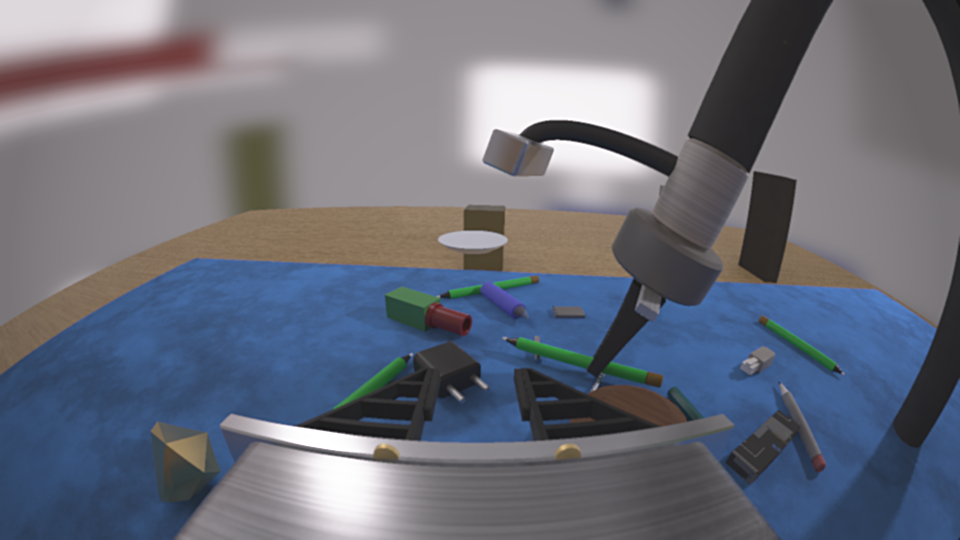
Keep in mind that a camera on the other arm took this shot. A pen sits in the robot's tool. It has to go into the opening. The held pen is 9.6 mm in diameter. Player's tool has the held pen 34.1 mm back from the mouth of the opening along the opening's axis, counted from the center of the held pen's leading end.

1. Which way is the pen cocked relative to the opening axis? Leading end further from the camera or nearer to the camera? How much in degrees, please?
0°
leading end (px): [502, 338]
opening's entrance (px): [466, 325]
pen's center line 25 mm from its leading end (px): [531, 346]
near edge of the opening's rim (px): [462, 324]
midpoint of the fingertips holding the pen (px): [593, 368]
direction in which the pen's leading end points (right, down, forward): [-0.86, -0.19, 0.48]
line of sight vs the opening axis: 62°
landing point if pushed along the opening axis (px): [466, 326]
